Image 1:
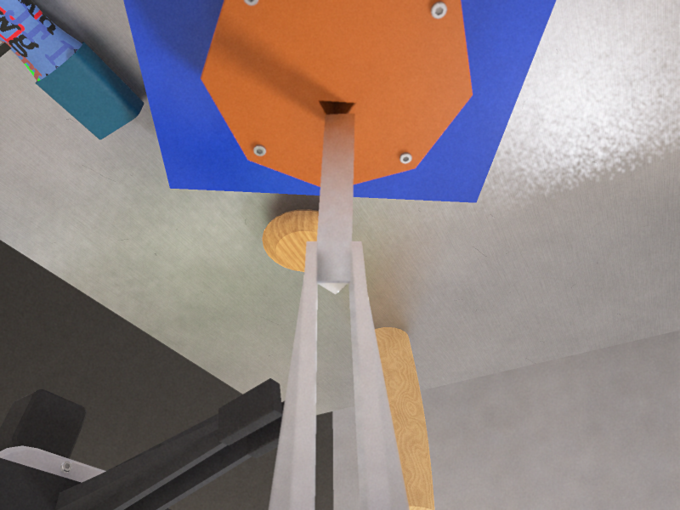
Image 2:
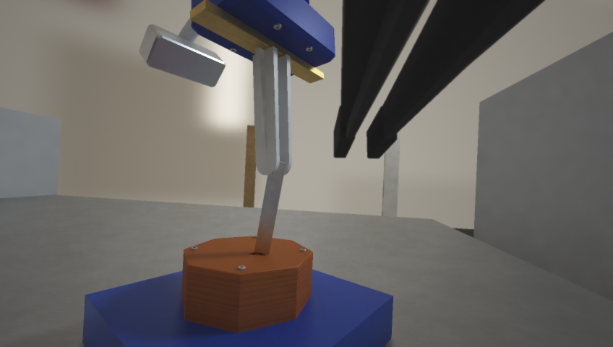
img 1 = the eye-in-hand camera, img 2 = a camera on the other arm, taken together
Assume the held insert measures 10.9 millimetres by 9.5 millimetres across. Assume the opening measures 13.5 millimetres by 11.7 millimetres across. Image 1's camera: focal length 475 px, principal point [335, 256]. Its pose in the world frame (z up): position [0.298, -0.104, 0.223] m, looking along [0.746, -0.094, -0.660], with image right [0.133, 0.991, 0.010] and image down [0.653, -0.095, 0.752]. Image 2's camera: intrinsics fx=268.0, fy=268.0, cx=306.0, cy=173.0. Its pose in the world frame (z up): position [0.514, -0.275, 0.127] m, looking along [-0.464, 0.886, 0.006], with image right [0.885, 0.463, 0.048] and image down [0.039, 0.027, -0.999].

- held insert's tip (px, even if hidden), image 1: [340, 119]
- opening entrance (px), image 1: [335, 111]
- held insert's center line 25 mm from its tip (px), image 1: [338, 172]
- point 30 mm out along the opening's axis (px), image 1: [336, 162]
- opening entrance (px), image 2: [258, 253]
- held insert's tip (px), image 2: [262, 251]
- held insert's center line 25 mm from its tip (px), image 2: [268, 219]
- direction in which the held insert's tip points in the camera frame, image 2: [-0.19, 0.97, 0.16]
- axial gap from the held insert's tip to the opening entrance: 1 mm
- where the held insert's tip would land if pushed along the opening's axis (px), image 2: [262, 253]
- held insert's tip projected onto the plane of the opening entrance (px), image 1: [340, 117]
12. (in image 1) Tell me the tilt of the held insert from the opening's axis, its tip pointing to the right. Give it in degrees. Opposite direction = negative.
+3.0
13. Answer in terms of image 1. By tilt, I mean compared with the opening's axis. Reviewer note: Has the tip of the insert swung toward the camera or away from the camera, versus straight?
The tip has swung 12.2° toward the camera.
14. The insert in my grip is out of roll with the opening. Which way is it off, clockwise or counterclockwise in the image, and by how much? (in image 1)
Counterclockwise, by 9.7°.
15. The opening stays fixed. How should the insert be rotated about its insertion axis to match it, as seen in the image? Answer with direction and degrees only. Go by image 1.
clockwise 9.7 degrees
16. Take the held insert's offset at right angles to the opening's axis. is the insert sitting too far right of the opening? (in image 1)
yes
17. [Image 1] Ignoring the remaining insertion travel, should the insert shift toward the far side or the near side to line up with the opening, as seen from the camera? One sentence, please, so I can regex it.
It should shift toward the near side.
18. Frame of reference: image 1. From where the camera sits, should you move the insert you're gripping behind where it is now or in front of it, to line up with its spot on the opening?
In front
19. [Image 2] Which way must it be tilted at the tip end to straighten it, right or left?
right
